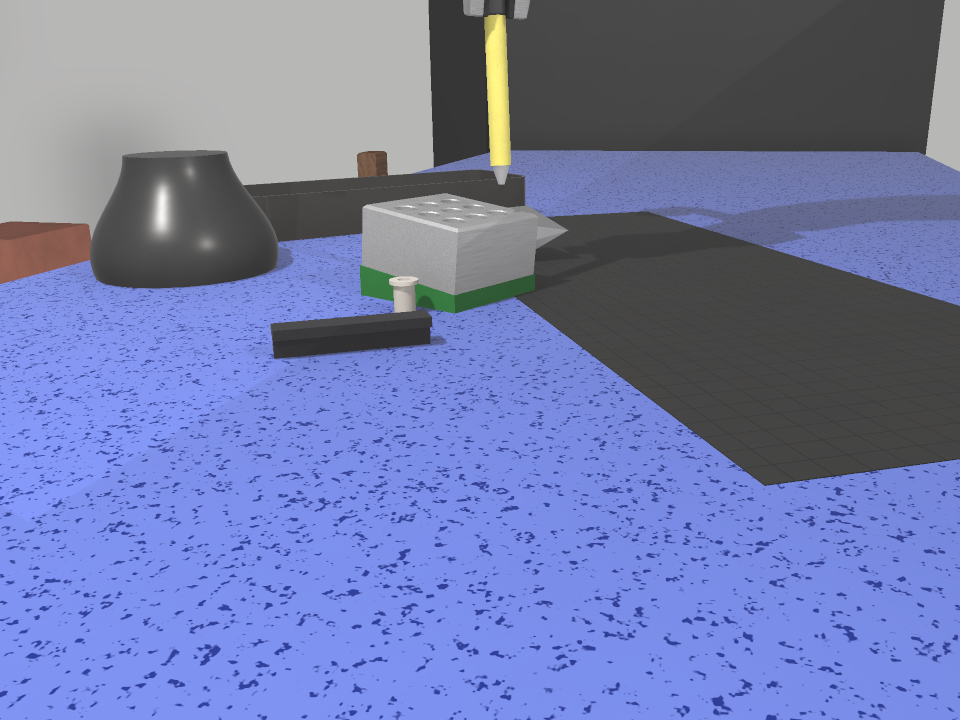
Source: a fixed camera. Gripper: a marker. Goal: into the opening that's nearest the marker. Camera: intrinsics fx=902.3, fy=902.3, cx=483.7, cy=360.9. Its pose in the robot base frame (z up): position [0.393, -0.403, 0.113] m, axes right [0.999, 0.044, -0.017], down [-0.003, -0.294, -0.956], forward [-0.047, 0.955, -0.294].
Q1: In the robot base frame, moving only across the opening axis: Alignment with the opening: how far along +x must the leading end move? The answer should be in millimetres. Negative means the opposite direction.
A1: -1.5
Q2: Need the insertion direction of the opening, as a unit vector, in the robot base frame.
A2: [-0.08, 0.07, -0.99]
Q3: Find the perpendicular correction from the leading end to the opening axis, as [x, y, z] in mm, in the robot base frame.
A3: [-1.5, 2.6, 0.3]
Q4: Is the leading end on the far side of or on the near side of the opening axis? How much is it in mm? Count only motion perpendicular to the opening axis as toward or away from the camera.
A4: Hard to tell from this view: somewhere between 9.0 mm to the near side and 3.0 mm to the far side. I'd look again from closer, or from another side.
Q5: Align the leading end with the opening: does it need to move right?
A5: no
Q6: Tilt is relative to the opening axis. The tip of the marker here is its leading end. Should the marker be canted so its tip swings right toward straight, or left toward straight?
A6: Left
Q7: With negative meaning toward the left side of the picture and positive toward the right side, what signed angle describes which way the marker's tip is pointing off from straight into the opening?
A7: +6.4°
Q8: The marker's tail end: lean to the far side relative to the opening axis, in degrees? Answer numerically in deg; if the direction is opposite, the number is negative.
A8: 8.0
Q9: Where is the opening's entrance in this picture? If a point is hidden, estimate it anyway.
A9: x=497, y=212
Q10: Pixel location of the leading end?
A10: x=501, y=190
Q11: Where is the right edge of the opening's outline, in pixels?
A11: x=508, y=213
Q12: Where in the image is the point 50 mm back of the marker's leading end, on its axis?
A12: x=498, y=95
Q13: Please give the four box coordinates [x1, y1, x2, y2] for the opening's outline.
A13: [486, 210, 508, 214]
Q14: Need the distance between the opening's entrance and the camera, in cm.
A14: 50.5 cm
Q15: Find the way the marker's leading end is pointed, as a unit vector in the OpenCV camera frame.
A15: [0.04, 0.97, 0.22]
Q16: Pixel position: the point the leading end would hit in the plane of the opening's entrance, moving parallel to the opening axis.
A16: x=500, y=213
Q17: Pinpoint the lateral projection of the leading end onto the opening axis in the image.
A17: x=499, y=189
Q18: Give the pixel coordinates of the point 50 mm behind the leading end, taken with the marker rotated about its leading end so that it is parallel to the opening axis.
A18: x=508, y=95
